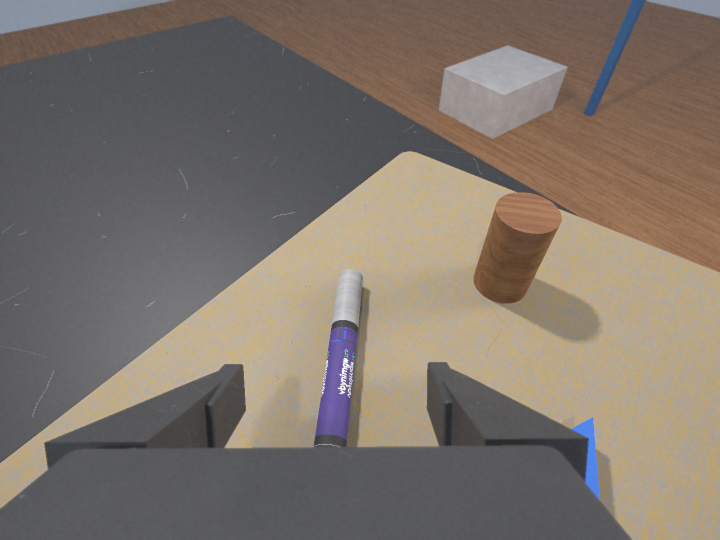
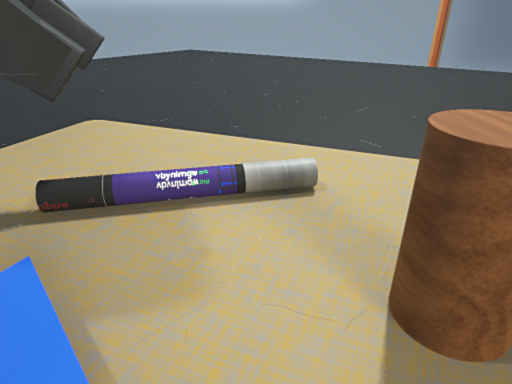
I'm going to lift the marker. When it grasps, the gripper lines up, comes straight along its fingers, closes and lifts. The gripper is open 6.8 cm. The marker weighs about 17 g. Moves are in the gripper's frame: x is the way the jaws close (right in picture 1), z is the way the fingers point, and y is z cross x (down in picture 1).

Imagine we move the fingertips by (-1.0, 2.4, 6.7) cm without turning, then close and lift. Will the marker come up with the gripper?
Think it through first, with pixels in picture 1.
Open fingertips: (265, 375) and (388, 373)
Their height above the table: 0.8 cm
Way in: clear.
The fingers overlap it by 2.1 cm from their tips.
Width at the pads: 1.6 cm
Once gripped, the pads press on it head-on.
Weight: about 17 g
Center of mass: (339, 372)
The pads can hold that.
Answer: Yes
